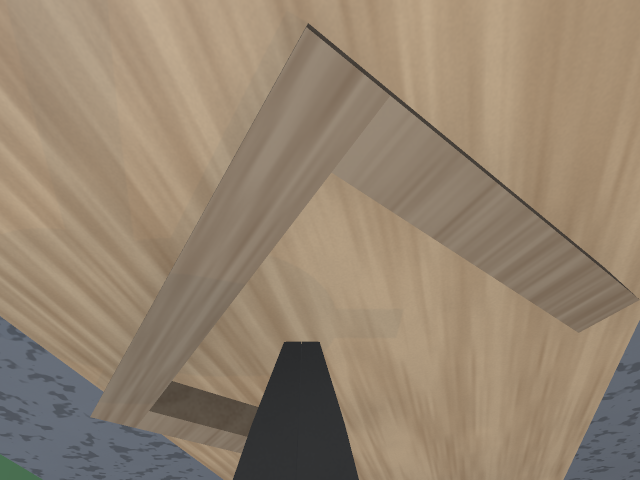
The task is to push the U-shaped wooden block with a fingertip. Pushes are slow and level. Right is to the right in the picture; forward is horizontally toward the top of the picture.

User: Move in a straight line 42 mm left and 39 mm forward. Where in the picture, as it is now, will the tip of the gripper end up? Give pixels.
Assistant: [135, 257]

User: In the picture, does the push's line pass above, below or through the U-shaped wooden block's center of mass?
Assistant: Through it

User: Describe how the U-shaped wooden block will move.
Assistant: It slides along with almost no turn.

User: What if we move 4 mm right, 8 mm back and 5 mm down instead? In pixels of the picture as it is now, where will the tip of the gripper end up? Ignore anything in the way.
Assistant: [313, 348]

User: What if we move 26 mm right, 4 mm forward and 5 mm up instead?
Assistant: [385, 351]

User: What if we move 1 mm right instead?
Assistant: [306, 346]

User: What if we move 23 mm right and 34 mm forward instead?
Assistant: [384, 270]
